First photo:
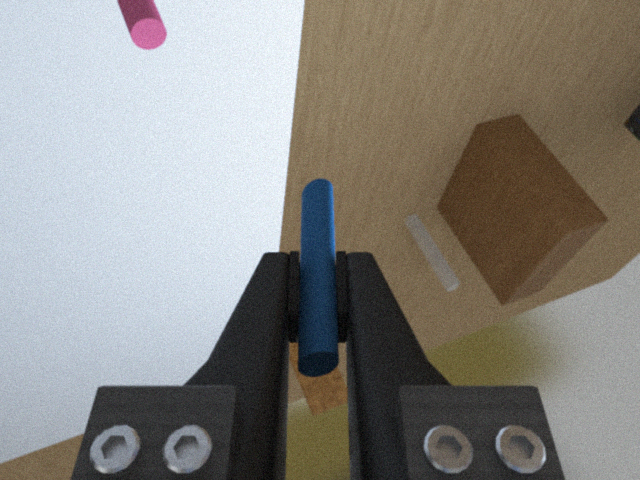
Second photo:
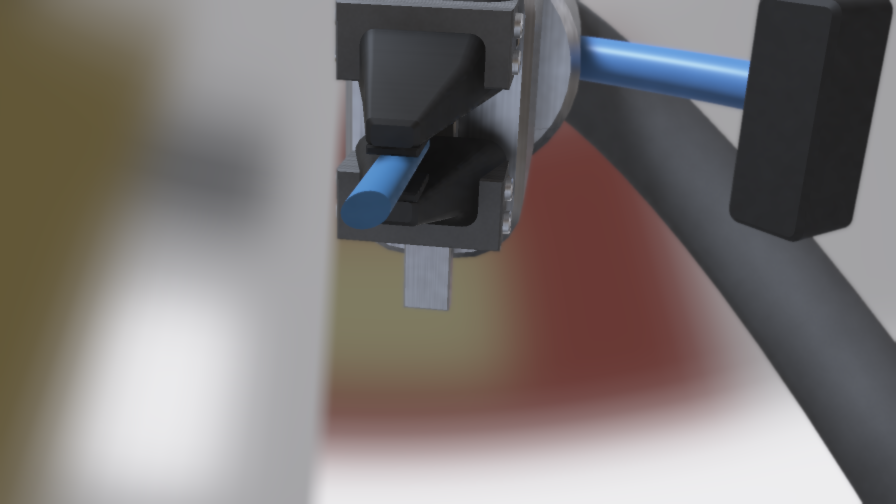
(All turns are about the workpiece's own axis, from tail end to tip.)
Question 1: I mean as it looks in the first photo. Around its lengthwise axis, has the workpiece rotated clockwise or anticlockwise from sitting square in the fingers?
clockwise

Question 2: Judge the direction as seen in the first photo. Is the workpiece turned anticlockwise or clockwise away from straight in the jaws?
clockwise
